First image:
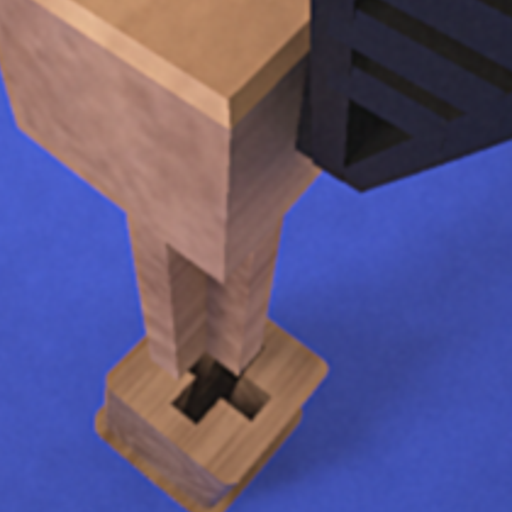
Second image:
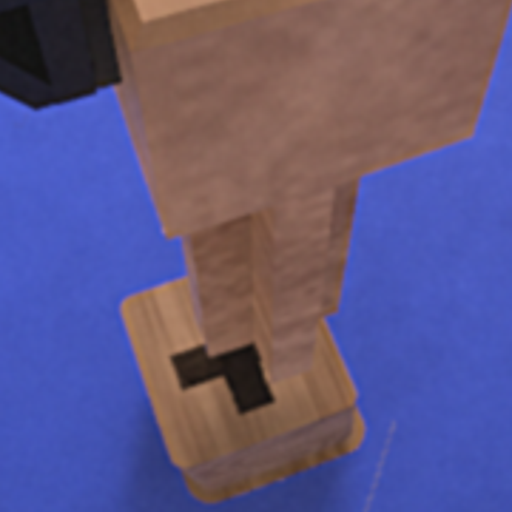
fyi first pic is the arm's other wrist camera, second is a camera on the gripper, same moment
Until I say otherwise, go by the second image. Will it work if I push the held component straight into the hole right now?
Not yet. Swing the held component's top 5.1° left and 4.0° closer to the camera, pivoting on its tip. Move the held component 0.005 m left. Then guide it straight in.
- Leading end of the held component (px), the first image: (203, 328)
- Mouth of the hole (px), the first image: (218, 375)
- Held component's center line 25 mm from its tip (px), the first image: (202, 250)
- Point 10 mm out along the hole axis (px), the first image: (227, 355)
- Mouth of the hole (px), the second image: (235, 352)
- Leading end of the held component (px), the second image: (266, 317)
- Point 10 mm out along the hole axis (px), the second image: (227, 332)
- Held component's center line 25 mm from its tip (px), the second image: (267, 226)
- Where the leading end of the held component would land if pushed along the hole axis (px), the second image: (272, 341)
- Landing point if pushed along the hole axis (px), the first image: (195, 353)
